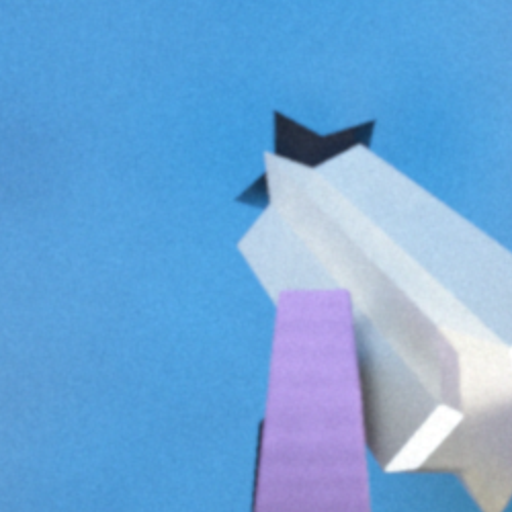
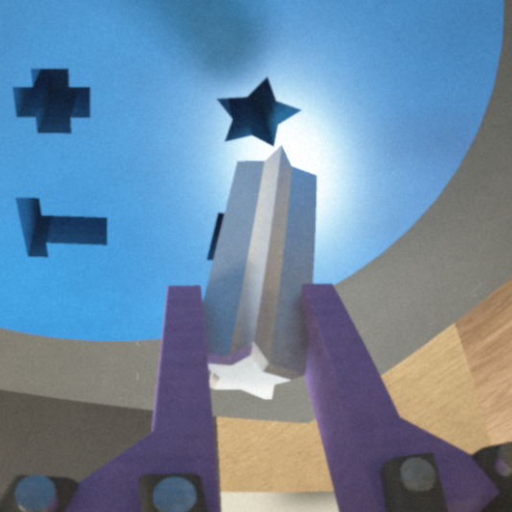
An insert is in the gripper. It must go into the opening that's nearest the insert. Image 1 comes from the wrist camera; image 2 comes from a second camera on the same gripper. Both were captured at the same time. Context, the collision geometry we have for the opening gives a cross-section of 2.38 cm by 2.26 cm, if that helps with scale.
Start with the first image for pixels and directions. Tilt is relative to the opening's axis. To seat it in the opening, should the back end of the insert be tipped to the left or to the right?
left
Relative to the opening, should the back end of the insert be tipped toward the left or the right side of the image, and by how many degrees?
Toward the left side, 14 degrees
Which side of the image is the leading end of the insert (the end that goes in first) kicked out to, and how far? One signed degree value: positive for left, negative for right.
14°
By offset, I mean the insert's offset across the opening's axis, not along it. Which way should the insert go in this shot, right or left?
It should go right.
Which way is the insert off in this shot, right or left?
It's off to the left.
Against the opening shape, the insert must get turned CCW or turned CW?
CW
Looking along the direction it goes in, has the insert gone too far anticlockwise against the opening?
Yes
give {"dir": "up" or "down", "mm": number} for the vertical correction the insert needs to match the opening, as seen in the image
{"dir": "down", "mm": 2.2}
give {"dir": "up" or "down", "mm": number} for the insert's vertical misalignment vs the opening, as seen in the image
{"dir": "up", "mm": 2.2}
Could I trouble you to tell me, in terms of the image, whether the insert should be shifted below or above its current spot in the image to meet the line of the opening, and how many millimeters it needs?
Below, 2.2 mm
